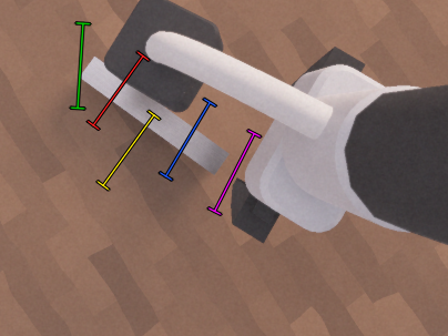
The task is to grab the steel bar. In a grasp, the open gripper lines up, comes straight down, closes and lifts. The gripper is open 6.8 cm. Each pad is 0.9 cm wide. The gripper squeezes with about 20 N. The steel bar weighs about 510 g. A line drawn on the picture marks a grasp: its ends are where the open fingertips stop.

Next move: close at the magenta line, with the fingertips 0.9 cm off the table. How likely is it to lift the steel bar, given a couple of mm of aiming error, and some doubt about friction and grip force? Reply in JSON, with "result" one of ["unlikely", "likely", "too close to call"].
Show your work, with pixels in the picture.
Open fingertips: (214, 211) and (254, 133)
Way in: clear.
Between the pads: nothing. They close 0.9 cm to the side of it.
Answer: {"result": "unlikely"}
